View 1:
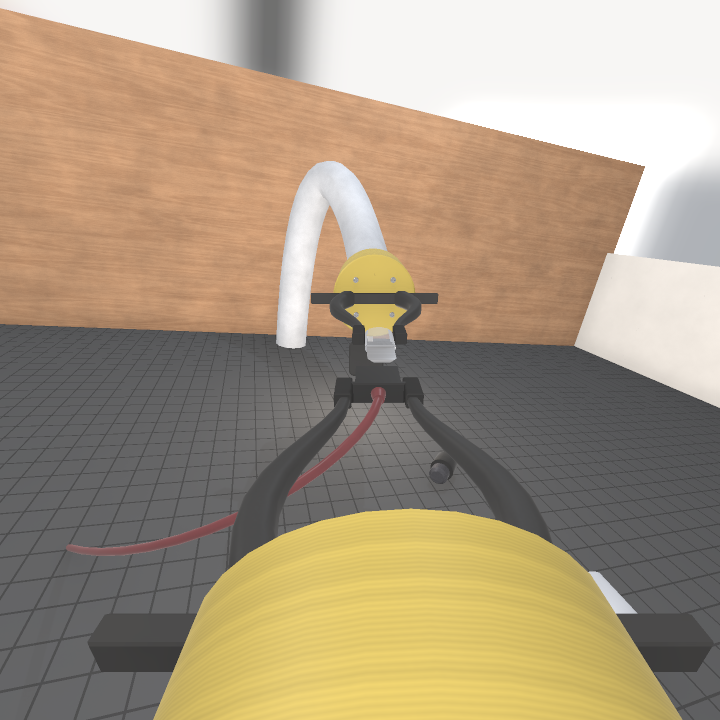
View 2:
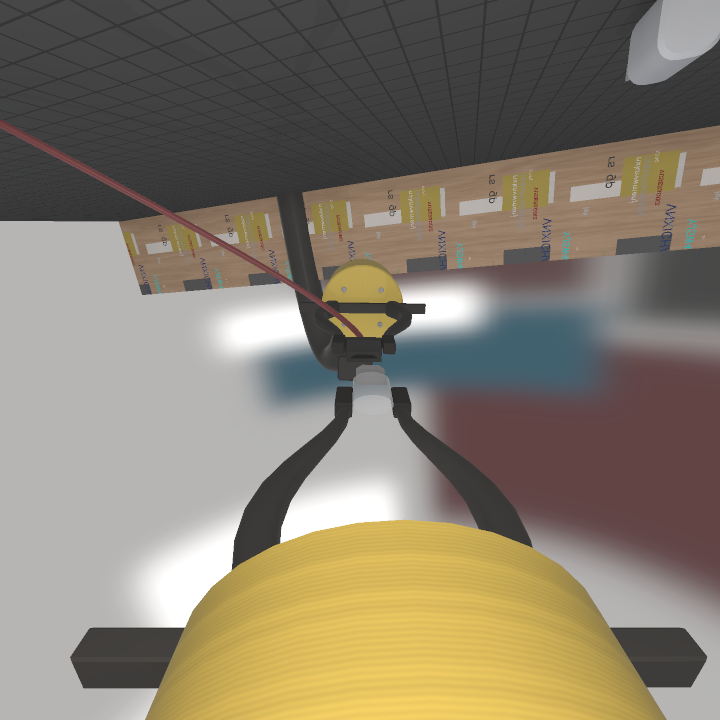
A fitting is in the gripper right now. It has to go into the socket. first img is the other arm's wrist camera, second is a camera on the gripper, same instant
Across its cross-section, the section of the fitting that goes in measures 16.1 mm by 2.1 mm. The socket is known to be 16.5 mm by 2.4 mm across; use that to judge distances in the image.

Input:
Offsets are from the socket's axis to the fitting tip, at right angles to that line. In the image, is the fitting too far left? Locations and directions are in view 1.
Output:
No
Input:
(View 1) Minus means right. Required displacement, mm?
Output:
3 mm
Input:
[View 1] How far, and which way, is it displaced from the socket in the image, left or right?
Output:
3 mm right
